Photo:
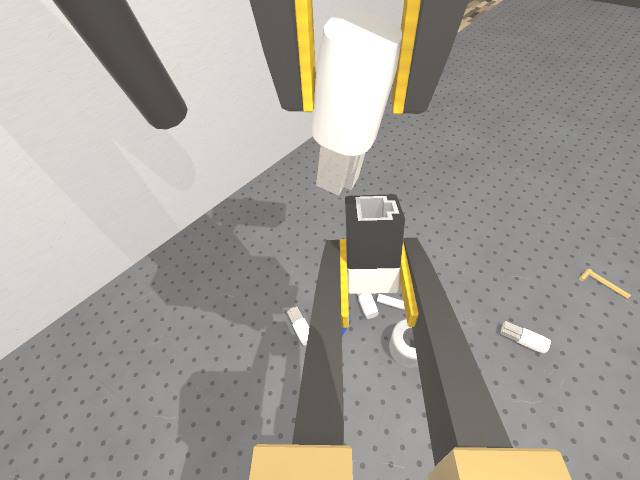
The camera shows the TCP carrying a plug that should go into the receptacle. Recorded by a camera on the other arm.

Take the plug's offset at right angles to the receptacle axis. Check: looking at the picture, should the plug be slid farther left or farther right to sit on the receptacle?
Farther right
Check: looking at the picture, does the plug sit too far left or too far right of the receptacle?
Too far left
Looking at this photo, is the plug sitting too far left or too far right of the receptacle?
It's sitting too far left.
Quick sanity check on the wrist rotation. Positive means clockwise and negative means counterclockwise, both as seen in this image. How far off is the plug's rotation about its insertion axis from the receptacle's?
23°
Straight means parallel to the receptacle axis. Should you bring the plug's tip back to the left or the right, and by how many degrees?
The right, 10°
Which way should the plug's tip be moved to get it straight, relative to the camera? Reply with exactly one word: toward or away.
toward
